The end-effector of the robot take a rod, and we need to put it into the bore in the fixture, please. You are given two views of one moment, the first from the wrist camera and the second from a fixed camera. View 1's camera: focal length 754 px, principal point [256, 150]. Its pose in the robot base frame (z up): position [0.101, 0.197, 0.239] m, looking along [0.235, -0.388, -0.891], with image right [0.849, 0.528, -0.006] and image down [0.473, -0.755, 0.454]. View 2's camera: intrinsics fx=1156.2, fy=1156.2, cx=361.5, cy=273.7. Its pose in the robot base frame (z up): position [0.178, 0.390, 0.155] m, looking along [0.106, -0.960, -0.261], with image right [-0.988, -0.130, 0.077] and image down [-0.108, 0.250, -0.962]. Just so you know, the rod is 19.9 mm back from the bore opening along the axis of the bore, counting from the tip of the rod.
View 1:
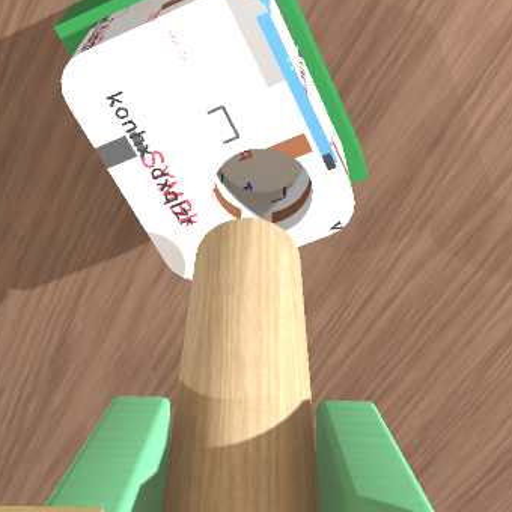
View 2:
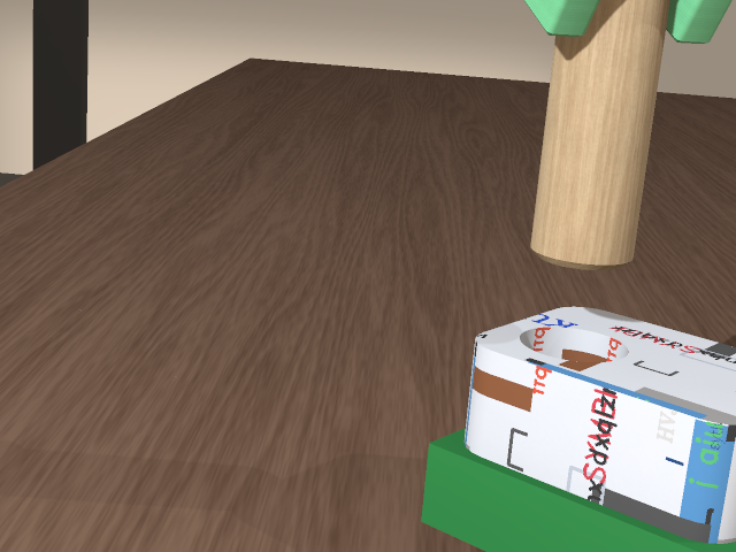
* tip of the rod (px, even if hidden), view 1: [247, 257]
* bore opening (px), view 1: [262, 193]
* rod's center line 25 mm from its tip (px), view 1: [245, 325]
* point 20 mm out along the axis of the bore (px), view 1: [262, 235]
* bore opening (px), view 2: [573, 343]
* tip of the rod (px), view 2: [580, 259]
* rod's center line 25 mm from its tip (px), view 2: [593, 160]
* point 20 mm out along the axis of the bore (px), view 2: [583, 266]
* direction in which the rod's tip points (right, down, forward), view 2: [-0.08, 0.96, 0.26]
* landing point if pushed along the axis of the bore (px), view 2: [570, 334]
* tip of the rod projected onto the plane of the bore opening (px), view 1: [248, 214]

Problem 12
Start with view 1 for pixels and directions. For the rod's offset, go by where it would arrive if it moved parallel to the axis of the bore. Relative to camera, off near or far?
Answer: Far

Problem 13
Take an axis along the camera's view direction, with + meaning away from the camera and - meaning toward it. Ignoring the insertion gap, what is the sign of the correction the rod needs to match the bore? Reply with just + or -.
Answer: -

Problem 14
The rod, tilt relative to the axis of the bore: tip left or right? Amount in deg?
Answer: 0 degrees
